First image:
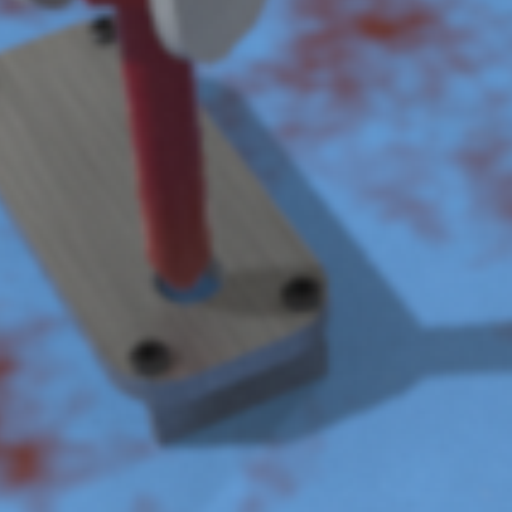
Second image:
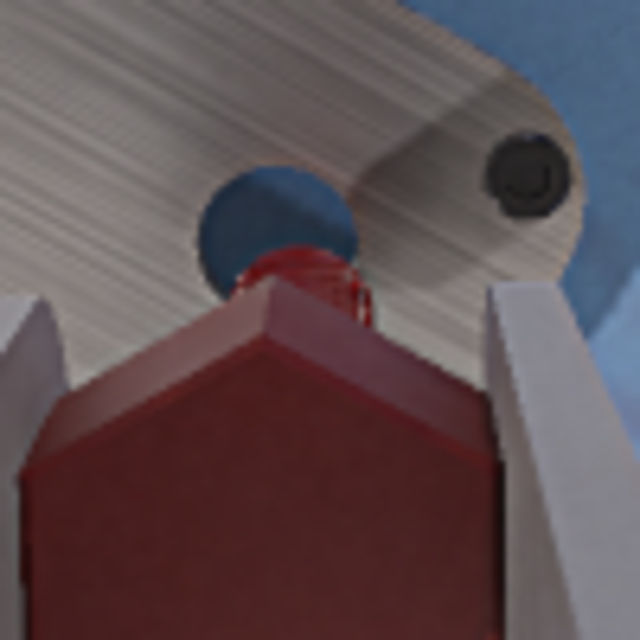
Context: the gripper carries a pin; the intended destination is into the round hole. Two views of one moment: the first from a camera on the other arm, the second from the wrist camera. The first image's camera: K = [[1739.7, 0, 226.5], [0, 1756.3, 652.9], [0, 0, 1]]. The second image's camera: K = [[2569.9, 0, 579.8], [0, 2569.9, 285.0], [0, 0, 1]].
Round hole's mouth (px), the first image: (188,277)
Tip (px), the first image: (183,282)
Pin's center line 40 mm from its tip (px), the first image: (155,42)
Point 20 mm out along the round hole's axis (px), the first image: (174,168)
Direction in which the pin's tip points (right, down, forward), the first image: [0.07, 0.57, 0.82]
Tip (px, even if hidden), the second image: (302,302)
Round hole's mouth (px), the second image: (277,244)
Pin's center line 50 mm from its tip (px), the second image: (278,505)
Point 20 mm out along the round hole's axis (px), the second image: (266,307)
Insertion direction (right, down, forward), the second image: [-0.08, -0.20, 0.98]
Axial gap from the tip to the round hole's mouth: 3 mm
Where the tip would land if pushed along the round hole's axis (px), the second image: (303,294)
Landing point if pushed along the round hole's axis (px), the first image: (185,296)

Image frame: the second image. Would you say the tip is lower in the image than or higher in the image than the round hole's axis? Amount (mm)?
Lower, 3 mm

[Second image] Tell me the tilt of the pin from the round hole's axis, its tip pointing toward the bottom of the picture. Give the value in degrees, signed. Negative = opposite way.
1

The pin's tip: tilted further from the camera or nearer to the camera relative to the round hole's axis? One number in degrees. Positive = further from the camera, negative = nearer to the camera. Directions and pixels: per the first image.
-1
